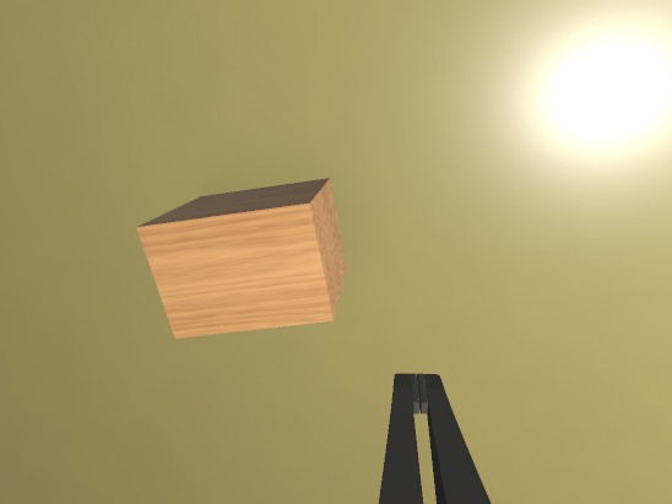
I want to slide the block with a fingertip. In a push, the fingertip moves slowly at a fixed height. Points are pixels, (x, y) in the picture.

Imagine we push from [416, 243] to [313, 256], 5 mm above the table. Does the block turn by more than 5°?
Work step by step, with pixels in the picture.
In the picture, it goes mostly left.
The center of mass is at [259, 251]. Projected to the push's height, it's at [273, 235].
The push's line passes below the center of mass.
Pushing left, below the center of mass, turns it clockwise.
Answer: Yes.
